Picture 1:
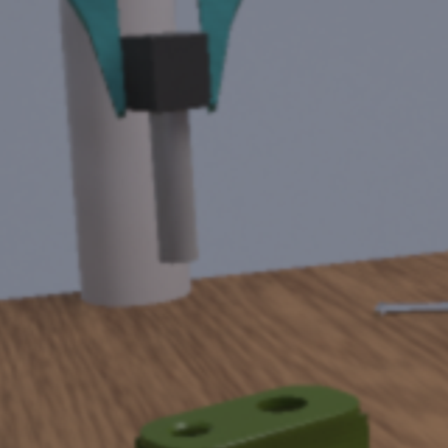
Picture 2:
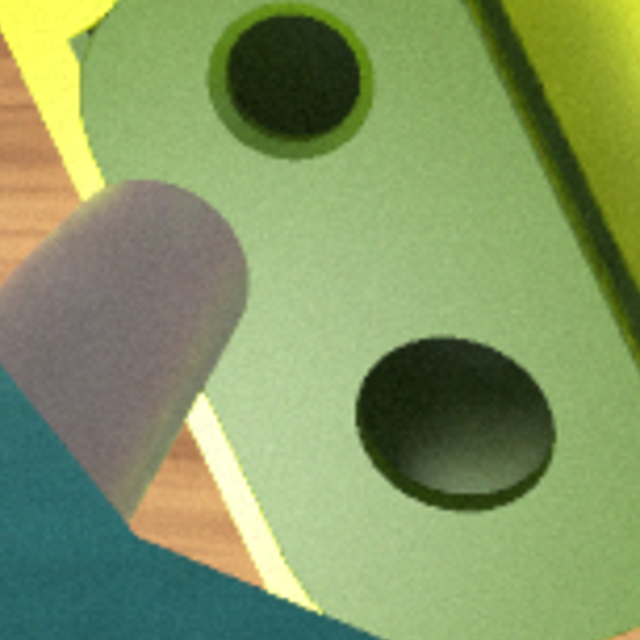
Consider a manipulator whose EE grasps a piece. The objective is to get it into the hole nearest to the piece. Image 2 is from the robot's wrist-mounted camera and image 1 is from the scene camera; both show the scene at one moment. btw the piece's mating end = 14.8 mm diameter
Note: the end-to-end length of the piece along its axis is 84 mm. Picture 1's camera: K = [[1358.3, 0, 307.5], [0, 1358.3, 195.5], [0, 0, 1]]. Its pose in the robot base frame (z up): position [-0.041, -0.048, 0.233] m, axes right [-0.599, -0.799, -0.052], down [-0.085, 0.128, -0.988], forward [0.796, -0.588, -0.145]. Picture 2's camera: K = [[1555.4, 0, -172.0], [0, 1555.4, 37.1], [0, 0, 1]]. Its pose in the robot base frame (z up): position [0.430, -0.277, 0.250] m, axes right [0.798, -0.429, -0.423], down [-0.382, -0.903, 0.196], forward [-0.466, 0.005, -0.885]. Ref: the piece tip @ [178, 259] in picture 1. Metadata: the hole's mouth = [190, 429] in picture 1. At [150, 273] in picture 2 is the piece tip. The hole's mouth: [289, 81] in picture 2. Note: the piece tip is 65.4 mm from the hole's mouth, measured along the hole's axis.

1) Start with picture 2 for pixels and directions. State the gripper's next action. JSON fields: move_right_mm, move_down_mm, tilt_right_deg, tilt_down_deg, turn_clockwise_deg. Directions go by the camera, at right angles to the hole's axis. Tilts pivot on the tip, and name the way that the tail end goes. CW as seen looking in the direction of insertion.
{"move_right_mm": 0.0, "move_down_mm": -0.1, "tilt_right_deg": 0, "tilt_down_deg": 0, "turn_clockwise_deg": 0}
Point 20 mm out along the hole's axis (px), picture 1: [186, 378]
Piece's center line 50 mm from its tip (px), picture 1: [169, 126]
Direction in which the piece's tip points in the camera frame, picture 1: [0.05, 0.99, 0.15]
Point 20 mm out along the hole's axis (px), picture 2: [257, 125]
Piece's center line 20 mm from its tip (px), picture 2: [74, 374]
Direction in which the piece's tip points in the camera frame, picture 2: [0.43, -0.19, 0.88]
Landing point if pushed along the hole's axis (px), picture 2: [288, 82]
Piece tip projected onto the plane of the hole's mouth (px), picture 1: [190, 429]
